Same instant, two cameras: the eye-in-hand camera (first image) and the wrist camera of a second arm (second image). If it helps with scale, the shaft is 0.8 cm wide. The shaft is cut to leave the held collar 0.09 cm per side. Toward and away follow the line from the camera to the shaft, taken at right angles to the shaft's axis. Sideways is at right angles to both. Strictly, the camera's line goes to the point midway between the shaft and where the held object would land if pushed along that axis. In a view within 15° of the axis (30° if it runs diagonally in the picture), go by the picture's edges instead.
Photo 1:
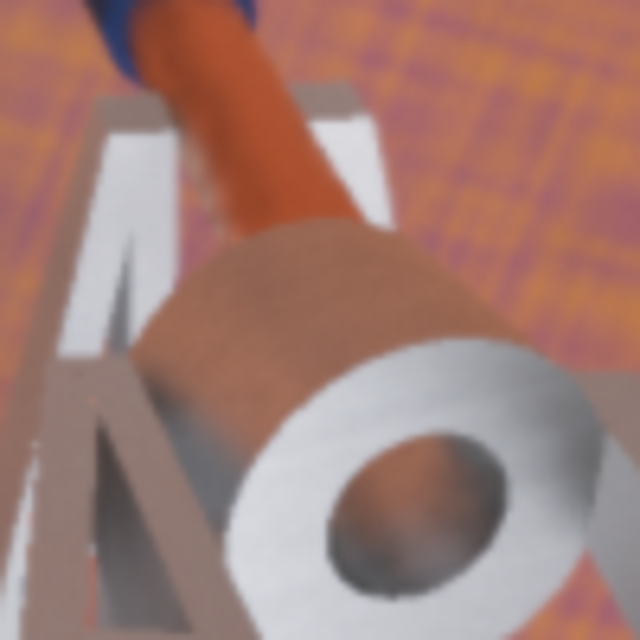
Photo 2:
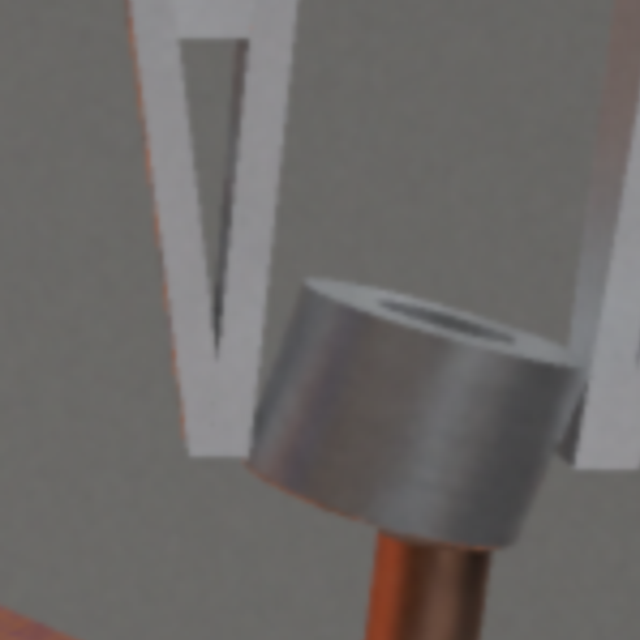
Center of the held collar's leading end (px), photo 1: (287, 382)
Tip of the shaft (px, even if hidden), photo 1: (362, 357)
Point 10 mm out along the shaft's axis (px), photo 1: (415, 453)
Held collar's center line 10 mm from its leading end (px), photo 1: (383, 482)
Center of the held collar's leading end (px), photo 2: (375, 498)
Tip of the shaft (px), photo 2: (435, 533)
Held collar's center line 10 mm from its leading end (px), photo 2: (428, 365)
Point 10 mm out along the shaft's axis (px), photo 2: (453, 396)
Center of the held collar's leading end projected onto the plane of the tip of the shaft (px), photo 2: (371, 532)
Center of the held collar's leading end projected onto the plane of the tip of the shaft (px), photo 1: (276, 360)
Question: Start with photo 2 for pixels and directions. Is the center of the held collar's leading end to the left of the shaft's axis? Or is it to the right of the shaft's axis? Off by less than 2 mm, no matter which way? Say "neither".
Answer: Left
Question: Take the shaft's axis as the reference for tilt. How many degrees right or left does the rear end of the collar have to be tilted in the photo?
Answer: 14° left.
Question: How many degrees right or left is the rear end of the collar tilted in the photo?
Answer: 14° right.
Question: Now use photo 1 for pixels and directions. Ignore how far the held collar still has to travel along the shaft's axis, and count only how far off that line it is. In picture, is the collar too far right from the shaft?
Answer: No
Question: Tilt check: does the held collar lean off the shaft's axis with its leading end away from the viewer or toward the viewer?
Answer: Toward
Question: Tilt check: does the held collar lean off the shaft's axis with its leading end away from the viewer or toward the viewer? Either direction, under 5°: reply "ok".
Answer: Toward
